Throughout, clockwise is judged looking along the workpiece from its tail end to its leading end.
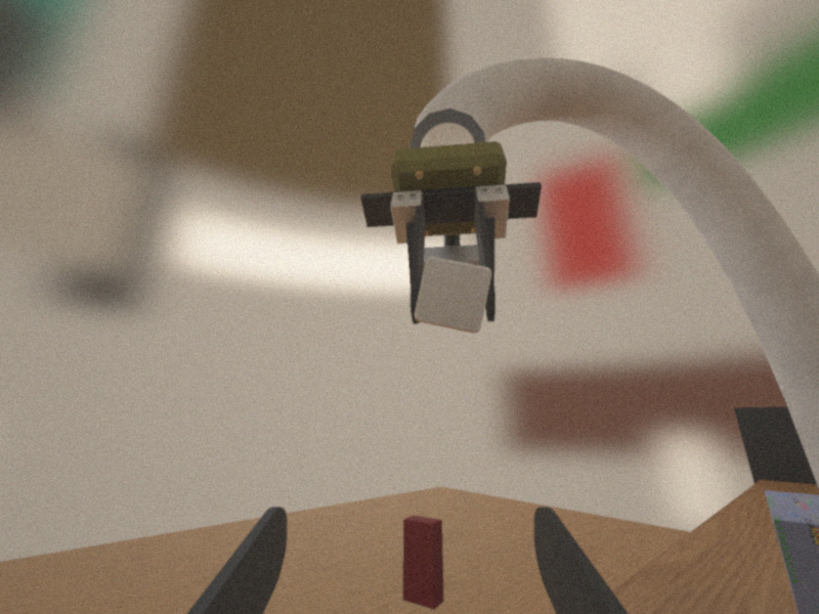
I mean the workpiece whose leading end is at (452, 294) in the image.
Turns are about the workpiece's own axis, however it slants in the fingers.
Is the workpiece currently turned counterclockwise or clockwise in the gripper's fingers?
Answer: counterclockwise
